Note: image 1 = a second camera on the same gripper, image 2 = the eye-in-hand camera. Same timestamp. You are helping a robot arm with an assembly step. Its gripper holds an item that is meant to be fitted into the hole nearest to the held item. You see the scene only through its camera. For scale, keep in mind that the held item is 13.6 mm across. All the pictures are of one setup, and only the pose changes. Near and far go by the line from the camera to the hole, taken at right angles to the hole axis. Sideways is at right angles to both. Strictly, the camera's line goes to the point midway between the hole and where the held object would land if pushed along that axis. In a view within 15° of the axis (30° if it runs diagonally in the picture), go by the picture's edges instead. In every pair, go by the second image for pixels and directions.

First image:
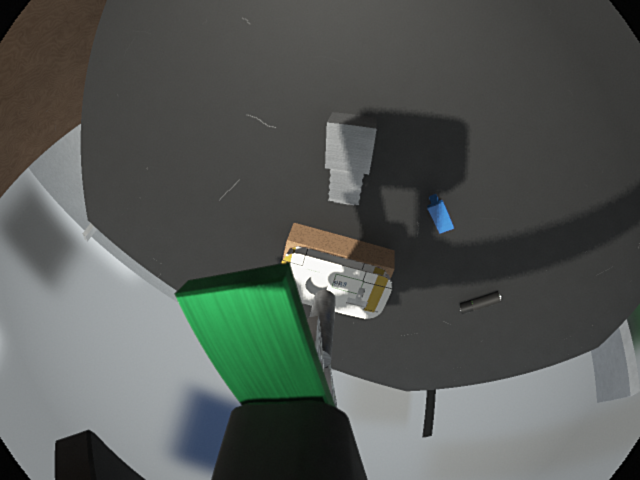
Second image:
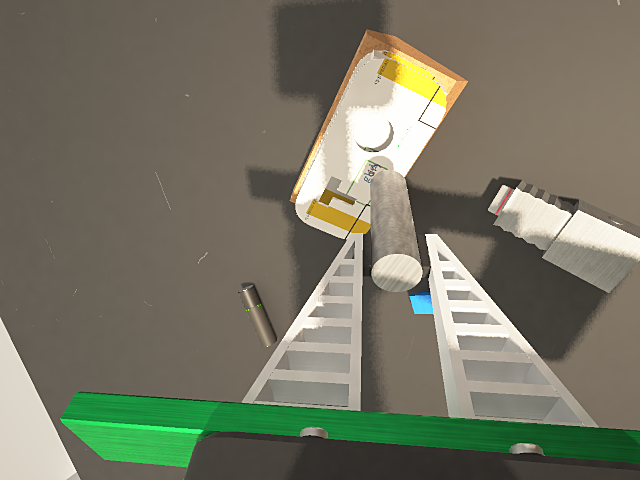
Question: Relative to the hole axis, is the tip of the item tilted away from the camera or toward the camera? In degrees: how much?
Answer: 1° away
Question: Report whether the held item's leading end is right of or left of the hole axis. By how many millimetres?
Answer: 4.2 mm right
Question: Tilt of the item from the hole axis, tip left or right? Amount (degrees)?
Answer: 0°
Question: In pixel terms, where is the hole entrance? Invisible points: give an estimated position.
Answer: [373, 135]
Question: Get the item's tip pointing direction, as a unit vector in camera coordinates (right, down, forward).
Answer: [0.10, -0.58, 0.81]

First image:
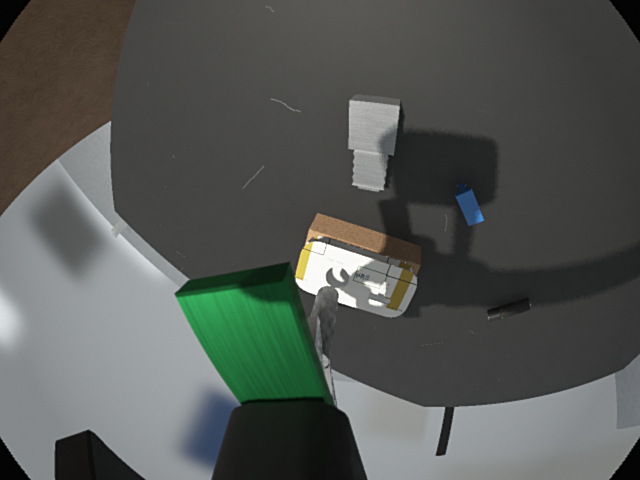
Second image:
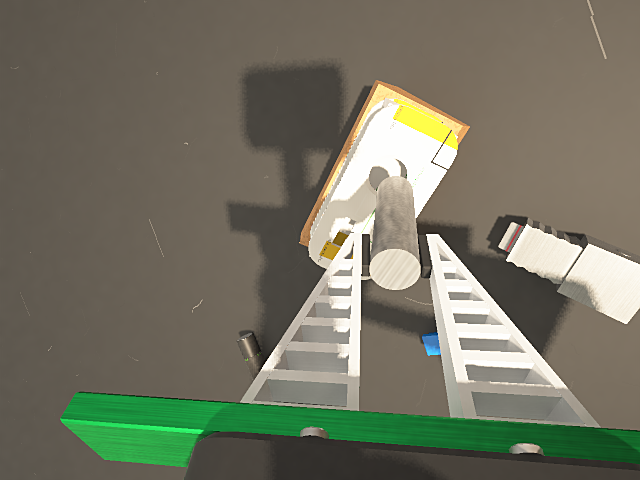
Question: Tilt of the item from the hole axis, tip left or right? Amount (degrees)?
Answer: 8° right
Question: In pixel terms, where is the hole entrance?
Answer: [388, 177]
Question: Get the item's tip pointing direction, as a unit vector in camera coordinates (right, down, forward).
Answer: [0.17, -0.51, 0.84]

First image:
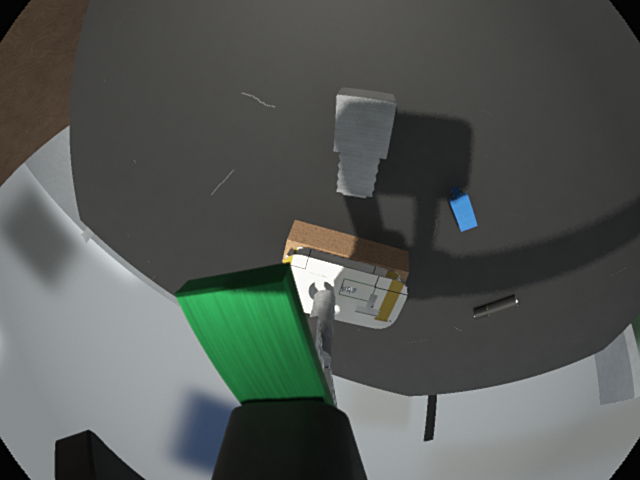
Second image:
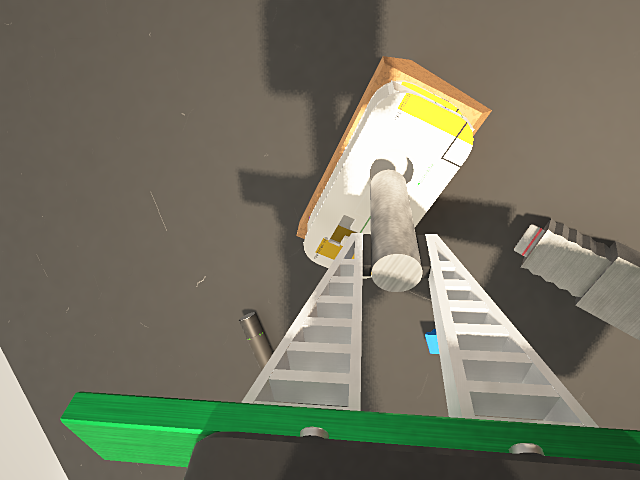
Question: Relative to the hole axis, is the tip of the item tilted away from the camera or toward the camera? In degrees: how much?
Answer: 1° away
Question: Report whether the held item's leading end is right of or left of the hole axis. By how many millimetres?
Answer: 2.0 mm left
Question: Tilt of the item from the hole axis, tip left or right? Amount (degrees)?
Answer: 0°
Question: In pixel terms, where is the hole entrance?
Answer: [391, 173]
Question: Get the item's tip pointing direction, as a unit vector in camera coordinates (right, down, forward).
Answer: [0.10, -0.58, 0.81]

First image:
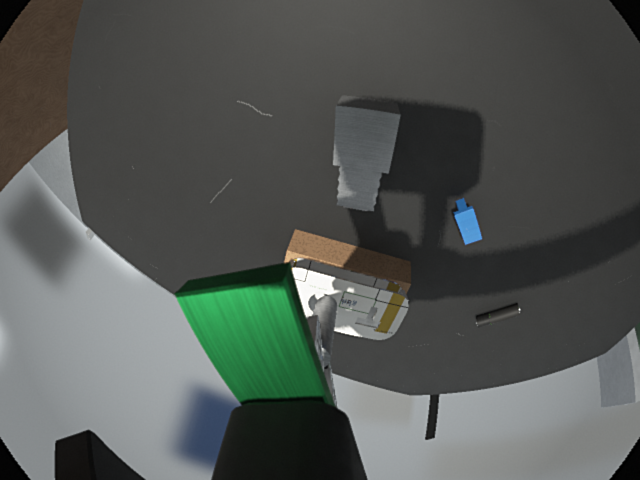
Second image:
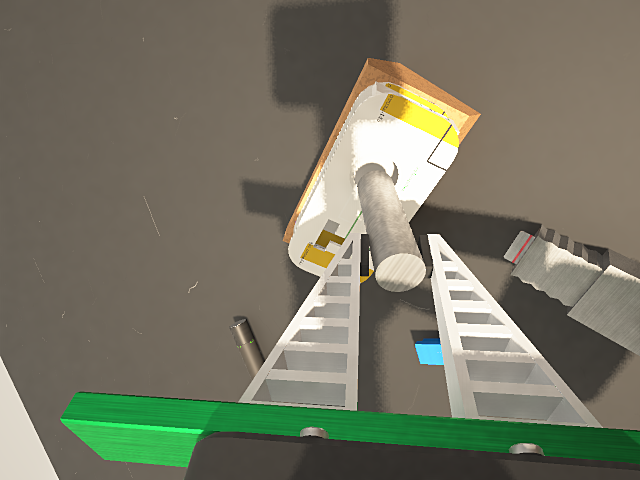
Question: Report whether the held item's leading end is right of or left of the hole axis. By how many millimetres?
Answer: 0.5 mm left
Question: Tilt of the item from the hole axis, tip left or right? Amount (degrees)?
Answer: 7° left
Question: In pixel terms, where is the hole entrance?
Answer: [376, 176]
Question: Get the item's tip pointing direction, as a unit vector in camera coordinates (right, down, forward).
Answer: [-0.01, -0.57, 0.82]
